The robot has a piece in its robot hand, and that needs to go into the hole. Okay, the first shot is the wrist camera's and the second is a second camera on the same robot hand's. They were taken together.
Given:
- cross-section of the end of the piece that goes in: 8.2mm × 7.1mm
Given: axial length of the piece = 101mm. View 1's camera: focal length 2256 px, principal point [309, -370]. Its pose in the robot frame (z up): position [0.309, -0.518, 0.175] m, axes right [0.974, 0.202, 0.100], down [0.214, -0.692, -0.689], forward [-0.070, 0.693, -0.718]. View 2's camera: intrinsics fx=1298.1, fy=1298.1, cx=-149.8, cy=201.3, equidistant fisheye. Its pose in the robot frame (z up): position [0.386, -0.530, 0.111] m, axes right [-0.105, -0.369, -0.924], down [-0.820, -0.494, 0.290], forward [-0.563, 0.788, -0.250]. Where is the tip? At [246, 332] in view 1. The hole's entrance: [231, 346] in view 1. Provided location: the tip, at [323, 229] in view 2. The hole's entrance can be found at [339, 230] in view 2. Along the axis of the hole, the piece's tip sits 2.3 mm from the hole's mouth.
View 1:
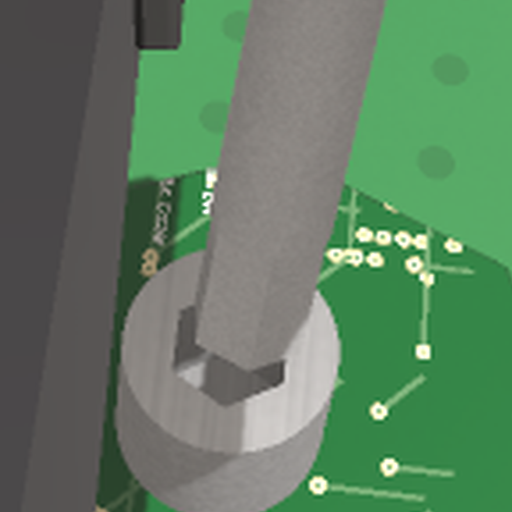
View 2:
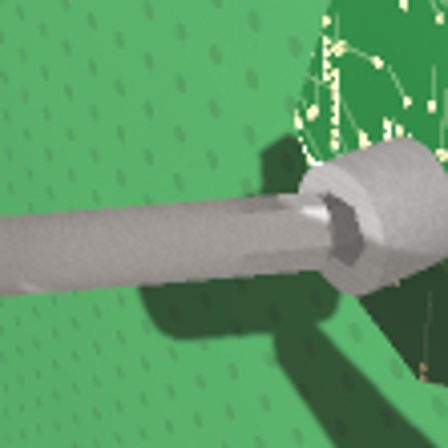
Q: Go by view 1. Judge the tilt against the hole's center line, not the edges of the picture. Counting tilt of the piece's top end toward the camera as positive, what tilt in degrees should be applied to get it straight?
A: 22°
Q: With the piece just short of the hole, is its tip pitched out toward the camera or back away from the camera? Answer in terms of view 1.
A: Out toward the camera
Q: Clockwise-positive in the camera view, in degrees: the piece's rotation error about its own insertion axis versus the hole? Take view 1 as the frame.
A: -5°
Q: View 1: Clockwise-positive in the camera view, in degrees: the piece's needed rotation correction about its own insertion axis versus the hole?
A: 5°
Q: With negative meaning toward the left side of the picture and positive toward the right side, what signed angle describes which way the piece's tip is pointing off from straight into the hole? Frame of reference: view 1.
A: -2°
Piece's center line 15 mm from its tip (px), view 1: [284, 154]
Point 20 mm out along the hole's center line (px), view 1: [255, 197]
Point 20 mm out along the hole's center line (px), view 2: [187, 290]
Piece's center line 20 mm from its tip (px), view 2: [140, 245]
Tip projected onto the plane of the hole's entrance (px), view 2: [339, 223]
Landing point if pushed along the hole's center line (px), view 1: [243, 348]
